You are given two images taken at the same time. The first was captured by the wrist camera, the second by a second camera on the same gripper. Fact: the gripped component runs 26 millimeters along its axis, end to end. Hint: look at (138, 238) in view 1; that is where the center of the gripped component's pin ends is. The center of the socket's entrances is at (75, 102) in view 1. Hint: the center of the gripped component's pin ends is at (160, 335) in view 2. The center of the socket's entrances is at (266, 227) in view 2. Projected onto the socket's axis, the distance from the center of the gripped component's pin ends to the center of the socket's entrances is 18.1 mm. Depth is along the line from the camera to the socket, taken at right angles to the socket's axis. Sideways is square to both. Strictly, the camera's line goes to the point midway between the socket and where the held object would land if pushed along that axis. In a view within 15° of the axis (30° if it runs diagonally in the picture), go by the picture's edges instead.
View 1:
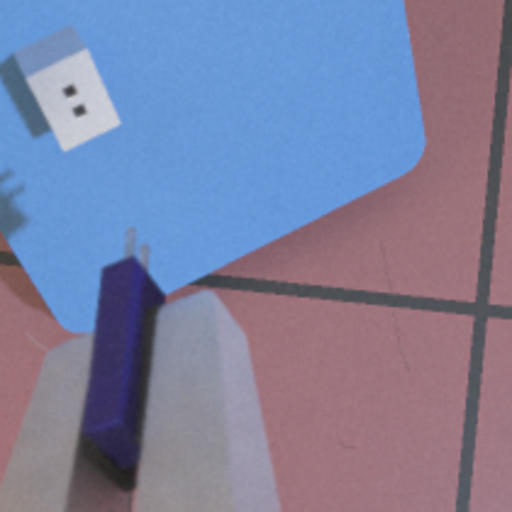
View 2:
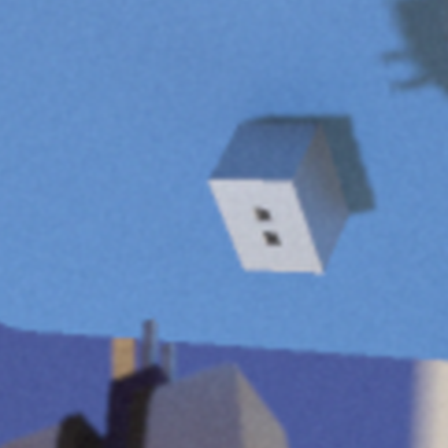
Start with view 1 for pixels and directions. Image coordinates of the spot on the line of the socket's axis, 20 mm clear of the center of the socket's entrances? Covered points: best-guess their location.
(126, 193)

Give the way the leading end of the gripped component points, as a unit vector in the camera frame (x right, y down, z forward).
[0.00, -0.76, 0.65]

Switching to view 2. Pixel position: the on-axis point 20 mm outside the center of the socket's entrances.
(172, 417)

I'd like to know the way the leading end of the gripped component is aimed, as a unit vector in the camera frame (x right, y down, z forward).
[0.00, -0.76, 0.65]

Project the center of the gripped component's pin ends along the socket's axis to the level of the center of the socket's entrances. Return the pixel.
(251, 162)

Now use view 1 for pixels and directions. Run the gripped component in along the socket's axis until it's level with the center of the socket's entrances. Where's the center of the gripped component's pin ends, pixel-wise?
(92, 153)

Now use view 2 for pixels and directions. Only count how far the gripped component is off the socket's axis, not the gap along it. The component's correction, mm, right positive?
3 mm

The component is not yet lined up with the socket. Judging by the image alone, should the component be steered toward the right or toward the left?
Toward the right

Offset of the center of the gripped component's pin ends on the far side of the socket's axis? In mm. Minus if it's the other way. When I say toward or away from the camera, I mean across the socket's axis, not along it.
-6

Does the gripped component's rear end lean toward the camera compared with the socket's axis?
Yes

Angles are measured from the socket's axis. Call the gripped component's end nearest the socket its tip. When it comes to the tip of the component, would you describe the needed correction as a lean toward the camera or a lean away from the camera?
Toward

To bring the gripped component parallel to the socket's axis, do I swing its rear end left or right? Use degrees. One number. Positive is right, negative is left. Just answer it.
-17

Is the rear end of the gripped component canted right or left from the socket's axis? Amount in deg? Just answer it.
17° right

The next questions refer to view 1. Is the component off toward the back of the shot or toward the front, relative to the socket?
Toward the back

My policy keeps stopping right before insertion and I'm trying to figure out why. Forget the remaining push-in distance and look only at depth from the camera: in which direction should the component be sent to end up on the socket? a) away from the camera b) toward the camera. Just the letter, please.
b
